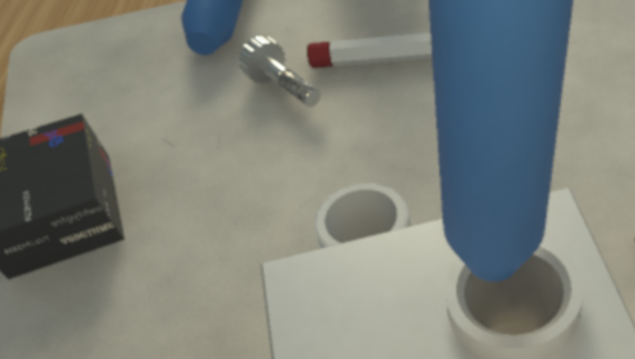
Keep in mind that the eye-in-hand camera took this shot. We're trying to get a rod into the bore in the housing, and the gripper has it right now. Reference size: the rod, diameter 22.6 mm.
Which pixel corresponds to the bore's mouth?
(513, 287)
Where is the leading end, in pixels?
(493, 259)
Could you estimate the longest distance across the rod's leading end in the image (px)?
53 px
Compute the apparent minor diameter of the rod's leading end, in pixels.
44 px
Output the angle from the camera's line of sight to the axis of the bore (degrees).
34°
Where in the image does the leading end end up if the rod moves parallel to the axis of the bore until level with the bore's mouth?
(494, 286)
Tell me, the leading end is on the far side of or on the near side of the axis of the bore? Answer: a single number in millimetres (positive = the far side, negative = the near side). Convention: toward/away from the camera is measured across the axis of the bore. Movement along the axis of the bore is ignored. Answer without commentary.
0.4
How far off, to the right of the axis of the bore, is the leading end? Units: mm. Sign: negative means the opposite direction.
-4.7
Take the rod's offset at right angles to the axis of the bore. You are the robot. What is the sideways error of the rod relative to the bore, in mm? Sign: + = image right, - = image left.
-4.7 mm
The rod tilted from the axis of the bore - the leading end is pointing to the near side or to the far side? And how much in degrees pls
far side, 2°
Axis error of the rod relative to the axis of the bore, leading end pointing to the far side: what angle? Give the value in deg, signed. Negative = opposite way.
2
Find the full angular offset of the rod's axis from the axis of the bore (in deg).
4°
